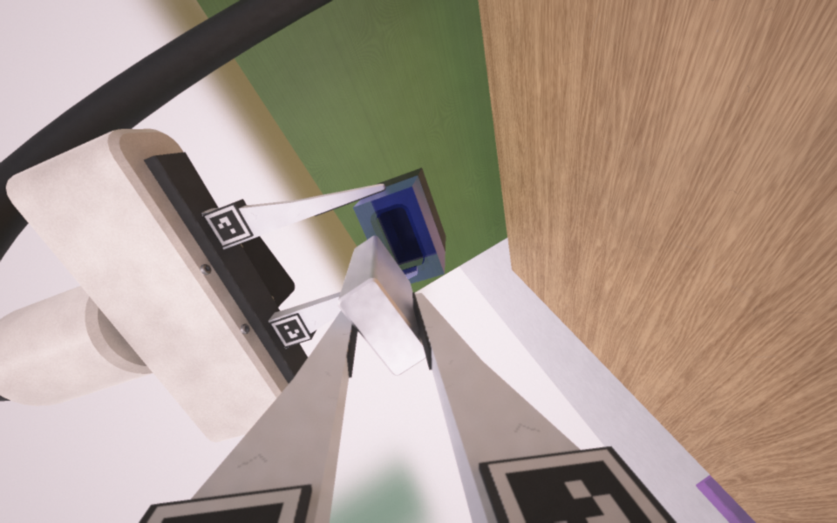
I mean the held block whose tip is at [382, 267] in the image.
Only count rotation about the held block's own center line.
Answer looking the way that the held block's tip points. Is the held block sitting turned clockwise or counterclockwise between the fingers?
counterclockwise
